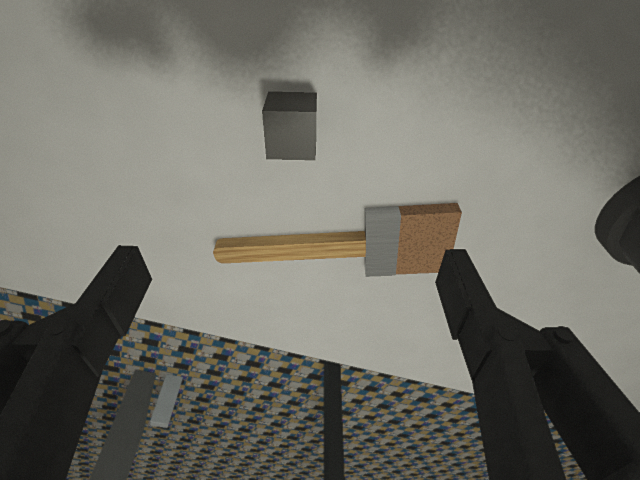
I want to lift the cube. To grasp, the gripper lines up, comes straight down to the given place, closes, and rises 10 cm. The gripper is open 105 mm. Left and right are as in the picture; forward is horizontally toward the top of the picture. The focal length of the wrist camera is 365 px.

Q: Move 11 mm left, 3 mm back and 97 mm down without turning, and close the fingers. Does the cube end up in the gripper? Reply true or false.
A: false

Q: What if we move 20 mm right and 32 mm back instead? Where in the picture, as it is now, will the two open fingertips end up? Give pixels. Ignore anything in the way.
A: (218, 316) and (471, 319)

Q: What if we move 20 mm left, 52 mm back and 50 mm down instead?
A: (173, 264) and (361, 266)

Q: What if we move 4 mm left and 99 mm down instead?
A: (204, 136) and (391, 138)

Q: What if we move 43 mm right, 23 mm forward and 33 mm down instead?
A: (270, 161) and (544, 164)

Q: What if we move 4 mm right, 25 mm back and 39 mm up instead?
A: (140, 402) and (464, 405)

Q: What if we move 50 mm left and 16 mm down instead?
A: (32, 233) and (300, 235)

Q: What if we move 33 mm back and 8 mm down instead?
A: (176, 303) and (418, 306)

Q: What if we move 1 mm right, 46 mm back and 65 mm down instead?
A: (214, 237) and (396, 239)
